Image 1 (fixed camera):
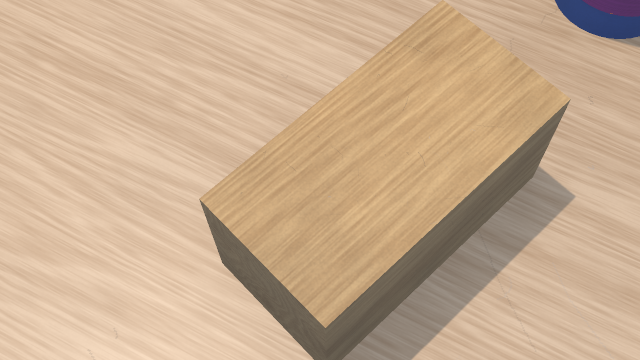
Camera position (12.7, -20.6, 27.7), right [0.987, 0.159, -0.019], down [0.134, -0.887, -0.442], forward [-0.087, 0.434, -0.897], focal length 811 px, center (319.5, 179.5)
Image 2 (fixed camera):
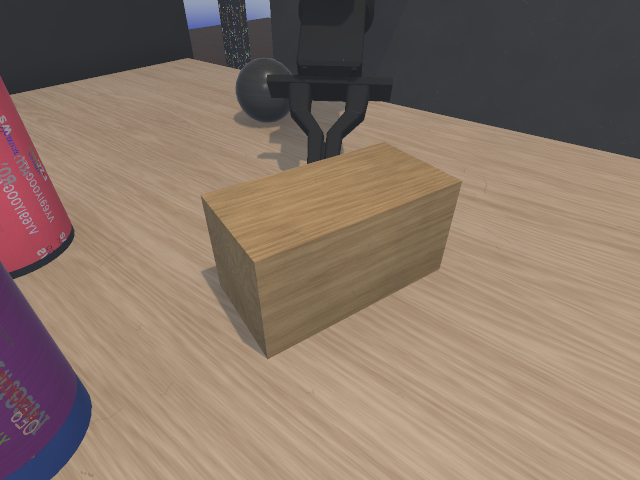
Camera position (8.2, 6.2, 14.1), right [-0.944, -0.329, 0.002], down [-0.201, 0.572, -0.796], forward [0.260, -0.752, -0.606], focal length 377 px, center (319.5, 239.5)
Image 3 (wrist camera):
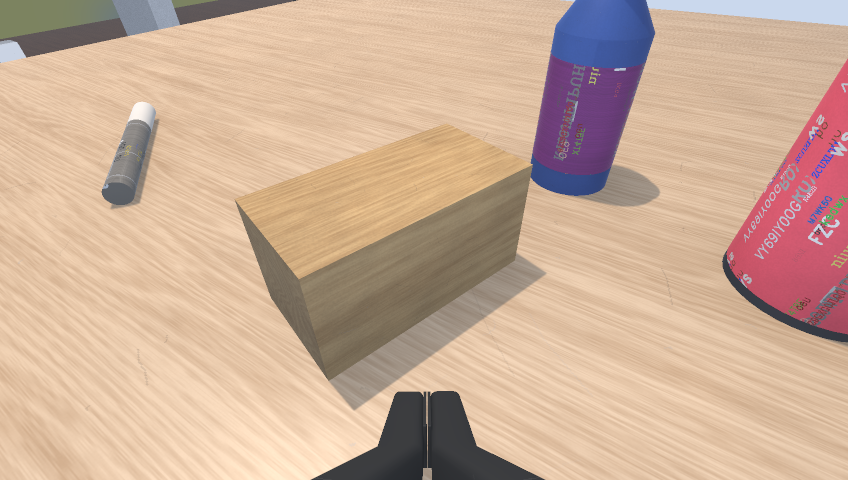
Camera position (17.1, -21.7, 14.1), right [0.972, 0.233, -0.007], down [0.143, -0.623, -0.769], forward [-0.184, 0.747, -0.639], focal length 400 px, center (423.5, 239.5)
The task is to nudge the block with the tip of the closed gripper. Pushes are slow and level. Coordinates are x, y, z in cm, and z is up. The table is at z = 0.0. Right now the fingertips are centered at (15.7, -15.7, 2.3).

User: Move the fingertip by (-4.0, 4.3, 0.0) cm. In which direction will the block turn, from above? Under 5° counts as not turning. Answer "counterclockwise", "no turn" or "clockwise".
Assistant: clockwise
